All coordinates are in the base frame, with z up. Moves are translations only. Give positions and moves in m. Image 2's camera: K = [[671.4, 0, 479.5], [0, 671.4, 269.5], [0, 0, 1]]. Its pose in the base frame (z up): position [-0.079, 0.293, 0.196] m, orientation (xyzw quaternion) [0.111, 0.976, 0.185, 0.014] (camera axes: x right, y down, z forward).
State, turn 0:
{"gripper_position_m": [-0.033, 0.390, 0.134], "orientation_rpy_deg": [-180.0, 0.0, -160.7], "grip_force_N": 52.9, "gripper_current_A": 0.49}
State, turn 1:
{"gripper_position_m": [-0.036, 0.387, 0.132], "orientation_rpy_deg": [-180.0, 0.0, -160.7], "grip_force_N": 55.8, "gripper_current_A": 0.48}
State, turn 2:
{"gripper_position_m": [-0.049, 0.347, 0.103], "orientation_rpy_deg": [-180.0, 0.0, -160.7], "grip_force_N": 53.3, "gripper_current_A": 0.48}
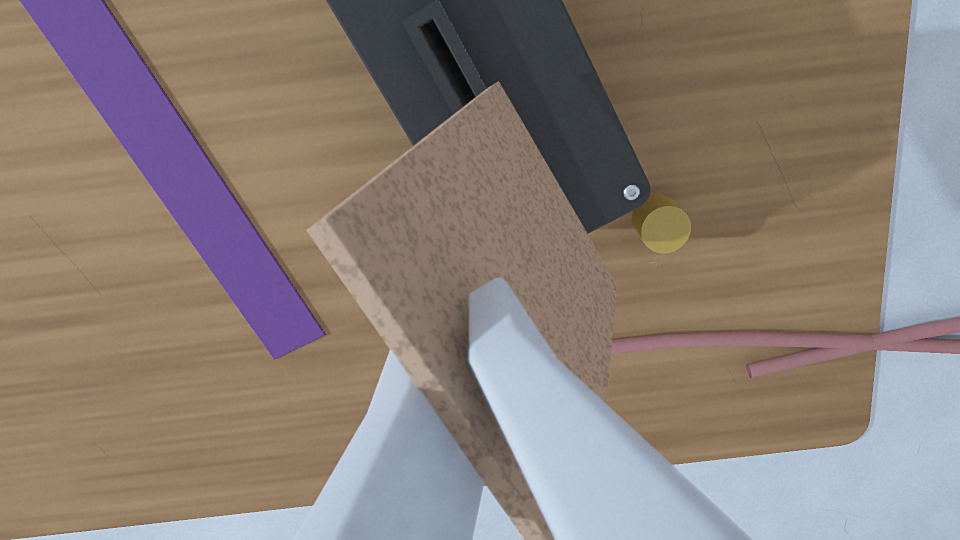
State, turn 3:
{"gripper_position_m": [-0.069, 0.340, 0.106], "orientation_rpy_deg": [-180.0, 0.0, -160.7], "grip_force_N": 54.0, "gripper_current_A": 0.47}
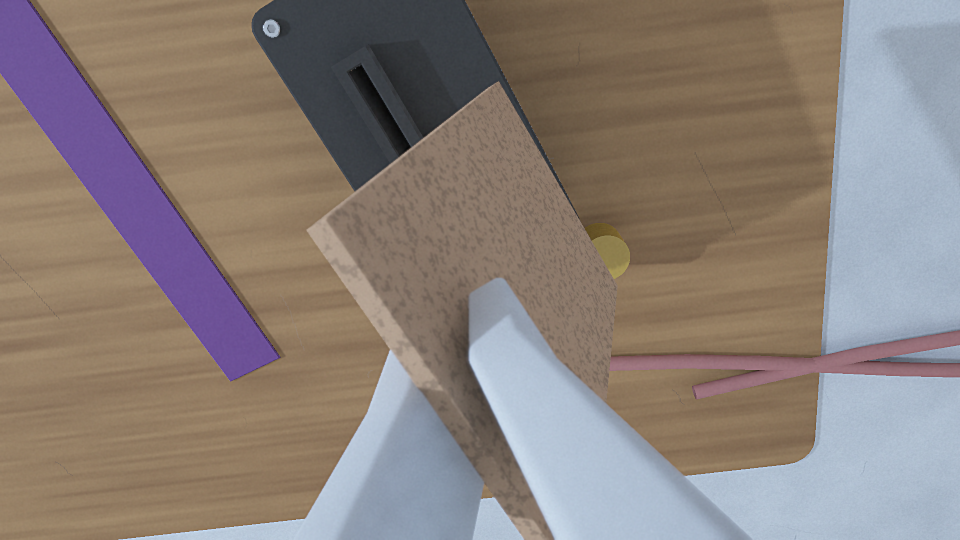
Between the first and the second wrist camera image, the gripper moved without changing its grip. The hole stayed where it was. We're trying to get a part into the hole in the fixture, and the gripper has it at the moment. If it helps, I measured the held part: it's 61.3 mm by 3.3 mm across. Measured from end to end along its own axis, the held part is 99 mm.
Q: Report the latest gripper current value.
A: 0.47 A
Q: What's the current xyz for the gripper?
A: [-0.069, 0.340, 0.106]
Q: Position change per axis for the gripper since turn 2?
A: [-0.020, -0.007, 0.003]
